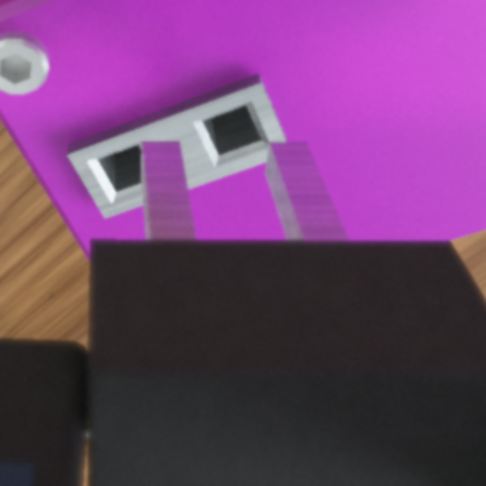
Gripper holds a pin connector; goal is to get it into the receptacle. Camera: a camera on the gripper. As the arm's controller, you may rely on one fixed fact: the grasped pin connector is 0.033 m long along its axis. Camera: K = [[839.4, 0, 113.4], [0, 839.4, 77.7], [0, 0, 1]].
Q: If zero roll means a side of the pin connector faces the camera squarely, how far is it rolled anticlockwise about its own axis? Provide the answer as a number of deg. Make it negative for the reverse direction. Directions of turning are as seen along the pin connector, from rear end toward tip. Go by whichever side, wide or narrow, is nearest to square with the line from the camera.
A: -16
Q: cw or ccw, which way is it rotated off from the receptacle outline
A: cw
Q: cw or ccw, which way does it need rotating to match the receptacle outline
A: ccw
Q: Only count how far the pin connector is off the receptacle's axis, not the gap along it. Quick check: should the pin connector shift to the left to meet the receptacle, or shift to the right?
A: It should shift to the left.
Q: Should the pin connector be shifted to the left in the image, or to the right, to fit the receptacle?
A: It should be shifted to the left.
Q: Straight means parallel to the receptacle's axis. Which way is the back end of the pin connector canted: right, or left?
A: It's canted right.
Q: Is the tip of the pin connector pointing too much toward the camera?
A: No
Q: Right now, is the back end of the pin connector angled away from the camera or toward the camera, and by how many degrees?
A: Toward the camera, 4 degrees
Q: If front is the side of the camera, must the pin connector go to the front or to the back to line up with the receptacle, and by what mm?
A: To the back, 3.9 mm.
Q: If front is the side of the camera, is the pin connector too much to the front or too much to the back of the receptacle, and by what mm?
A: Too much to the front, 3.9 mm.
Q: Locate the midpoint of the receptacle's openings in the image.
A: [179, 154]
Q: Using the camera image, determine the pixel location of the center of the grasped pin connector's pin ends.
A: [223, 157]
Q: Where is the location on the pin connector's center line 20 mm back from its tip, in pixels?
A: [259, 301]
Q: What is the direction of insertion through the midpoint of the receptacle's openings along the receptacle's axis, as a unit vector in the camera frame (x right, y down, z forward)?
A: [0.00, -0.51, 0.86]
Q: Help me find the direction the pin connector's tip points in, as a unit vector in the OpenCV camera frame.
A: [-0.02, -0.44, 0.90]
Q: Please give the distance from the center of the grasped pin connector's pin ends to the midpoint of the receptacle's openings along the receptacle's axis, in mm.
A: 6.9
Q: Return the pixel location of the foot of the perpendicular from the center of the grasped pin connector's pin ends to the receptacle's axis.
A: [183, 195]
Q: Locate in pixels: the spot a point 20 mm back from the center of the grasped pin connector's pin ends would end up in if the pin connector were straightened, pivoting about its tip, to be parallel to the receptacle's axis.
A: [253, 317]
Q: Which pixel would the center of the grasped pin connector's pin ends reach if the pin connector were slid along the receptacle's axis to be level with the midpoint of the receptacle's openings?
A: [215, 117]
